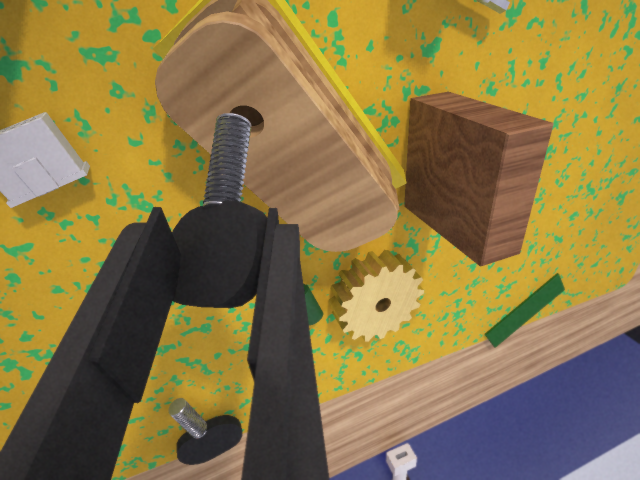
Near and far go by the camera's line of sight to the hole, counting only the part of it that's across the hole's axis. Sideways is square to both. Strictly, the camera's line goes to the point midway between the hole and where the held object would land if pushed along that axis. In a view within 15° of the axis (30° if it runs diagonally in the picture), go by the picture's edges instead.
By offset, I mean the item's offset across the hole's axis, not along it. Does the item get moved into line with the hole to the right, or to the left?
right

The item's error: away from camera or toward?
Toward the camera.

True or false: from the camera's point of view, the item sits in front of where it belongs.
True

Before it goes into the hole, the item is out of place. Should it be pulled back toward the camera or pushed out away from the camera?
Pushed out

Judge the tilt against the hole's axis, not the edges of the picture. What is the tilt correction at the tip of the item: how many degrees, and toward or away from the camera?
27.6° away from the camera
